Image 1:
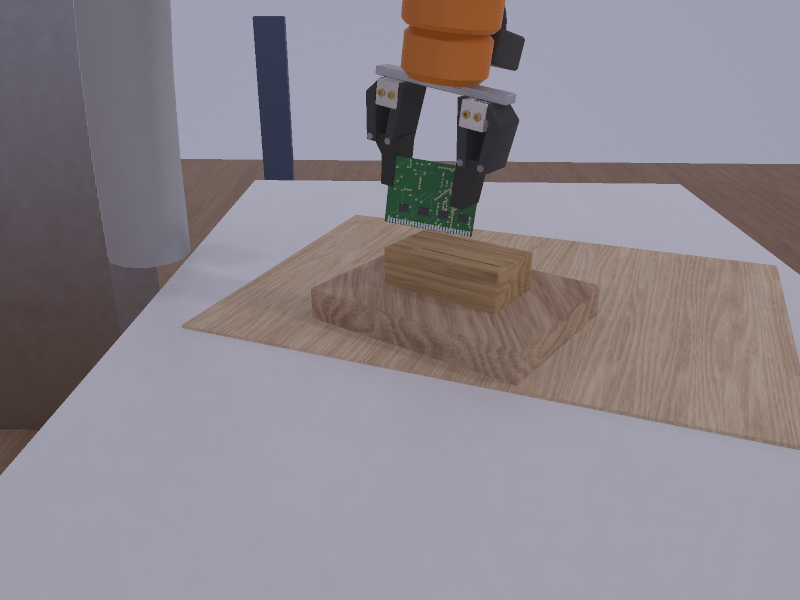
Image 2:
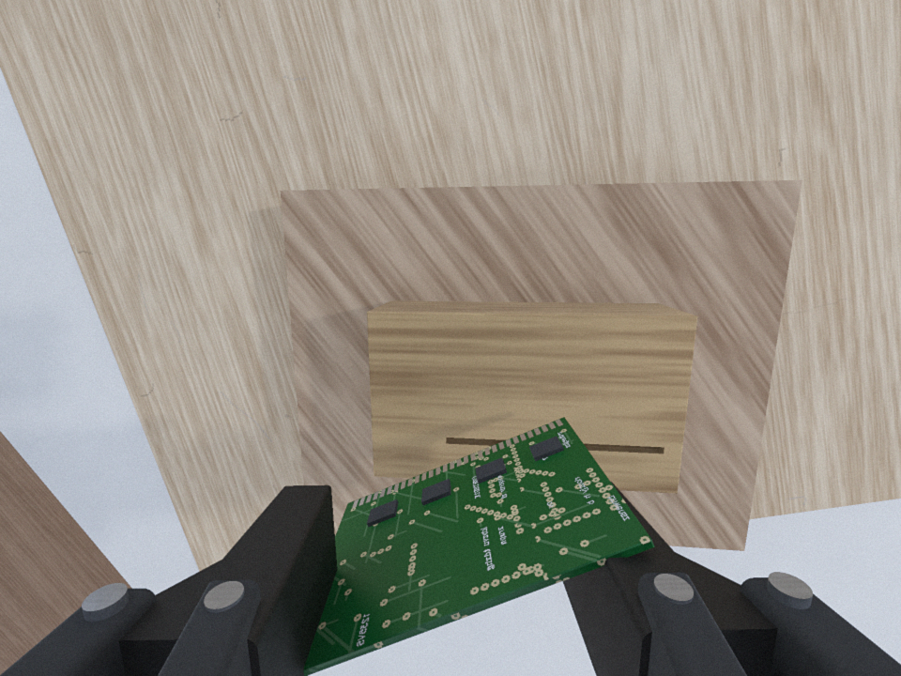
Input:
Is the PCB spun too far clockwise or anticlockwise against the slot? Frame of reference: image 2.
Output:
anticlockwise
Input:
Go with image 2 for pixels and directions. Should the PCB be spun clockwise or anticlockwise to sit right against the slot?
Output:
clockwise
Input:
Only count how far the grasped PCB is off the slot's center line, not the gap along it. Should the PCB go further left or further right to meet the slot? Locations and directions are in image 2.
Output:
right
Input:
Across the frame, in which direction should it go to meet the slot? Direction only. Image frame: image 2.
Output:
right
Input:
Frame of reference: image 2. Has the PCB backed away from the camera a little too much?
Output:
No
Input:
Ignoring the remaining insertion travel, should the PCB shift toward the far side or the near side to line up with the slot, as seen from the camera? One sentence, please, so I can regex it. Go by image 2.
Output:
It should shift toward the far side.
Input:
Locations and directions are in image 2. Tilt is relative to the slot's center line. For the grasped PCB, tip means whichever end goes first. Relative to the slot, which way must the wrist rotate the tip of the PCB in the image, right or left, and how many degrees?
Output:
Right, 7.0 degrees
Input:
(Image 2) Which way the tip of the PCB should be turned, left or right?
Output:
It should be turned to the right.
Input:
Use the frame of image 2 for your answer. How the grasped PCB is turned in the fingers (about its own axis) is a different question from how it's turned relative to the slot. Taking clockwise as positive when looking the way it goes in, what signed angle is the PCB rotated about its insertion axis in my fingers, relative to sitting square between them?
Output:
-22.6°
